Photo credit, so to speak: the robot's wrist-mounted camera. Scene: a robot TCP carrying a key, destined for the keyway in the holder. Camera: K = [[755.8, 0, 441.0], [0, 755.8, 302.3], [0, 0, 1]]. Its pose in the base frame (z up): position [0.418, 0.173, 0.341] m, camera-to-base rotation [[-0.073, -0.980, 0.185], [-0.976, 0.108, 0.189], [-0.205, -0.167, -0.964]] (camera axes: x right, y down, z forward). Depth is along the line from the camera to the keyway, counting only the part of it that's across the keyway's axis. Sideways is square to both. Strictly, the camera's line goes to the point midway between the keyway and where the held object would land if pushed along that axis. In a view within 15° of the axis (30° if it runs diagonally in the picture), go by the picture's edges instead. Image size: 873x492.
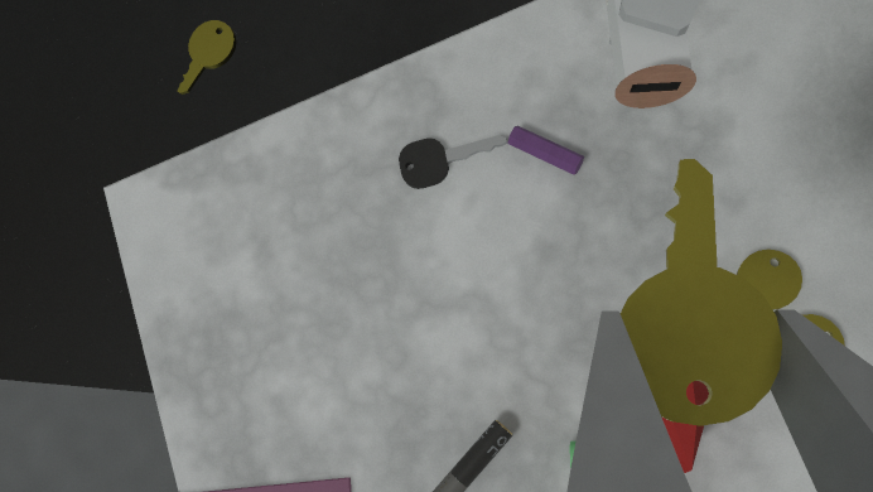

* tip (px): [686, 160]
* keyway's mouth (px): [655, 87]
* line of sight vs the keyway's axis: 60°
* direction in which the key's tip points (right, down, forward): [0.00, -0.99, 0.13]
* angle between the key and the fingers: 49°
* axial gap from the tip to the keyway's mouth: 14.4 mm
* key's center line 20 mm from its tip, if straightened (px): [704, 273]
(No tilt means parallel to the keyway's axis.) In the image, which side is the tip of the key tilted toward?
Right
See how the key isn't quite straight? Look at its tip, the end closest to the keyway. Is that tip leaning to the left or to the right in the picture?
Right
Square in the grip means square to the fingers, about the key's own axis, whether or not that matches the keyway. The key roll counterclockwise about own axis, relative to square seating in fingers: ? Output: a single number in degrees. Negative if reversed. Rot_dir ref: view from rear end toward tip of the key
9
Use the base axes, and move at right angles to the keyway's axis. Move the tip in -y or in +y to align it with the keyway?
+y
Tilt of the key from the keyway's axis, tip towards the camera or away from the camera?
towards
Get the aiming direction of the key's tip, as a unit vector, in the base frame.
[1.00, -0.08, 0.04]
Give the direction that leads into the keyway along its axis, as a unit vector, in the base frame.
[1.00, 0.00, -0.10]
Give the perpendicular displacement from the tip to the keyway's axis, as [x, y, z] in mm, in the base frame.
[0.1, 3.3, 0.6]
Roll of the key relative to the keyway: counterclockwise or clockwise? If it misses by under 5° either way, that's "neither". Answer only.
counterclockwise
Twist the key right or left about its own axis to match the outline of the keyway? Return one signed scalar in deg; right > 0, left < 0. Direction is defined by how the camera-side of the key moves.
9
